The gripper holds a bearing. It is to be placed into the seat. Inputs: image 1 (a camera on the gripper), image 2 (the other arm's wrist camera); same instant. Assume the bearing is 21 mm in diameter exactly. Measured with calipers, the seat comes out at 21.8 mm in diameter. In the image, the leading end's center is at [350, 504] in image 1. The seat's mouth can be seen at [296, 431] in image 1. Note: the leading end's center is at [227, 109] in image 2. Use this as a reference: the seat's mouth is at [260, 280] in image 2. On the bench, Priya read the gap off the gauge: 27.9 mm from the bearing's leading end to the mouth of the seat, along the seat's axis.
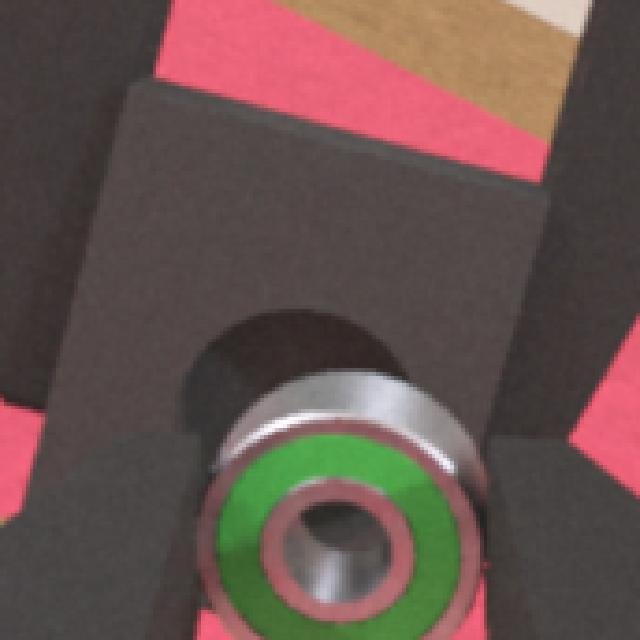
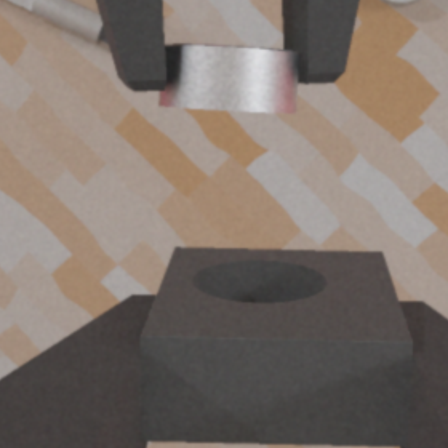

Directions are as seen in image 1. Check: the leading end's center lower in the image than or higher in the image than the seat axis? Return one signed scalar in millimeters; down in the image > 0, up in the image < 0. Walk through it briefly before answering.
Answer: Leading end at [350, 504], seat at [296, 431]
Gap along the axis ≈ 27.9 mm
Pushed straight in, it lands at [362, 424]
Its miss has a component of 7.0 px up in the image
Scale that way ≈ 11.22 px/mm
Offset = 7.0 / 11.22 = 0.6 mm
So: -0.6
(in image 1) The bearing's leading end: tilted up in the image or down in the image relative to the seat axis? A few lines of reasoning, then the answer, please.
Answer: Leading end at [350, 504]
10 mm back along its center line: [336, 556]
If it were straight, that would be at [345, 539]
The difference has a component of 17.9 px down in the image
At about 13.7 px/mm, that's 17.9 / 13.7 = 1.3 mm
Its back end leans asin(1.3 / 10) = 7° that way, so its leading end points up in the image
So: Up
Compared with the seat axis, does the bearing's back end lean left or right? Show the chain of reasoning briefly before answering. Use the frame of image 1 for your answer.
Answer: Leading end at [350, 504]
10 mm back along its center line: [336, 556]
If it were straight, that would be at [345, 539]
The difference has a component of 9.2 px left
At about 14.11 px/mm, that's 9.2 / 14.11 = 0.7 mm
Its back end leans asin(0.7 / 10) = 4° that way, so its leading end points right
So: Left
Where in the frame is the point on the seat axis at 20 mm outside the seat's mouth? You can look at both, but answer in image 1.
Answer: [281, 486]
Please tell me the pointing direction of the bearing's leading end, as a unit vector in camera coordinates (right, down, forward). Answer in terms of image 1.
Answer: [0.08, -0.28, 0.96]
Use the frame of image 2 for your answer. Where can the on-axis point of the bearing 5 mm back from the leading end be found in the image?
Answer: [229, 76]
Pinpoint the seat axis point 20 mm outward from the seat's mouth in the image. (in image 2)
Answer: [262, 158]
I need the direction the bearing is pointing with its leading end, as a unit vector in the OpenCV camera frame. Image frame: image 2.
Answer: [-0.05, 0.99, 0.12]
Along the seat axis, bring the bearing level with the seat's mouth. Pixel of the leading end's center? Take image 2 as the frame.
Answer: [226, 283]
